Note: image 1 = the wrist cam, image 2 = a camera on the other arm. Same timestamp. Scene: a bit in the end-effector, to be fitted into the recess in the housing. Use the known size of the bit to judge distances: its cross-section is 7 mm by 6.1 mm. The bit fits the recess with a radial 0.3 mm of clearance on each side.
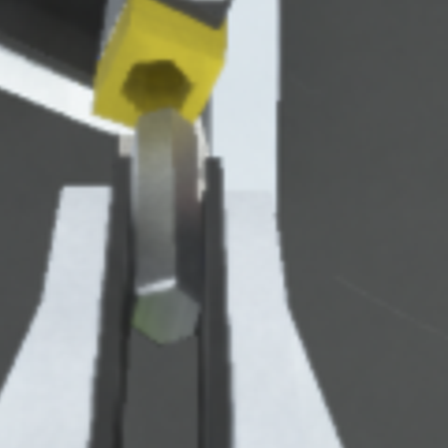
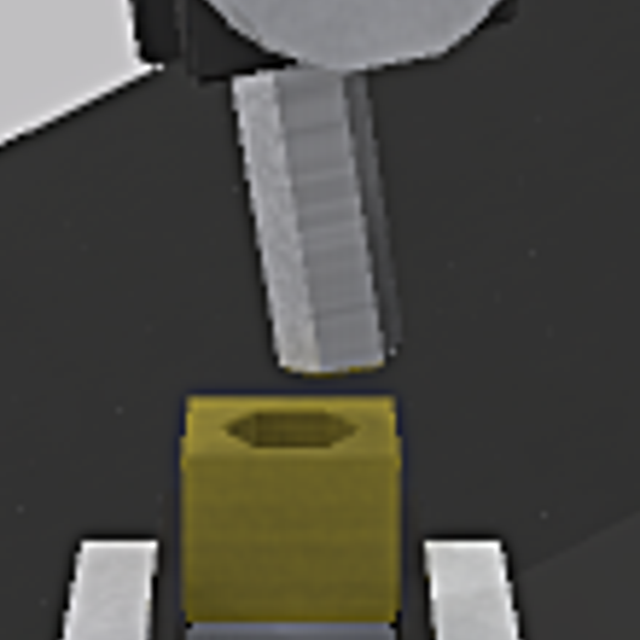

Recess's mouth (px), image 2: (290, 426)
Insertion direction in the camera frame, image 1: [0.06, -0.66, 0.75]
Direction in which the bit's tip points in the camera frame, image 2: [0.16, 0.91, 0.39]
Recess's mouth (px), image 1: (157, 89)
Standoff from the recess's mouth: 3.2 mm
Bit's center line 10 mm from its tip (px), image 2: (315, 182)
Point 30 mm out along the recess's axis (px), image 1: (137, 284)
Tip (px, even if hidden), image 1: (163, 135)
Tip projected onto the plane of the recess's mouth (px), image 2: (342, 415)
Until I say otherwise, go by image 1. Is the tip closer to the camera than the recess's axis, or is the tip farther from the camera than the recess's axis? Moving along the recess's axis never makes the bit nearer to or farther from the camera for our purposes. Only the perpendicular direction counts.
Farther
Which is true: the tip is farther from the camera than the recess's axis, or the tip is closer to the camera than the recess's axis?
Farther
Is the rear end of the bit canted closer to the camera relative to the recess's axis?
Yes
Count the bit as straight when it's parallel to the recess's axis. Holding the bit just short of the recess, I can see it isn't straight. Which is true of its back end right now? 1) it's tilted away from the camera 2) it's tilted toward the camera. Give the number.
2
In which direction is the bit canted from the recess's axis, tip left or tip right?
Left
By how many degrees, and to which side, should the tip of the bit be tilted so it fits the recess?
3° to the right
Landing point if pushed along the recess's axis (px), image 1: (165, 117)
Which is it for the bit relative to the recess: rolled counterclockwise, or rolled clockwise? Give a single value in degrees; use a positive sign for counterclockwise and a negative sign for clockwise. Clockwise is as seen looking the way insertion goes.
+10
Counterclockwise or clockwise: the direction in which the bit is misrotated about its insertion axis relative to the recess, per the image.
counterclockwise
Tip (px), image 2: (343, 360)
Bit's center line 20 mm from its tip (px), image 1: (165, 237)
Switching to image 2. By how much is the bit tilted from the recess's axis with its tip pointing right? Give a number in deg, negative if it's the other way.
+9
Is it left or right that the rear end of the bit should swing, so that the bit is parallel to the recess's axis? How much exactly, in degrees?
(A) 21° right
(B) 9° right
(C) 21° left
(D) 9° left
B
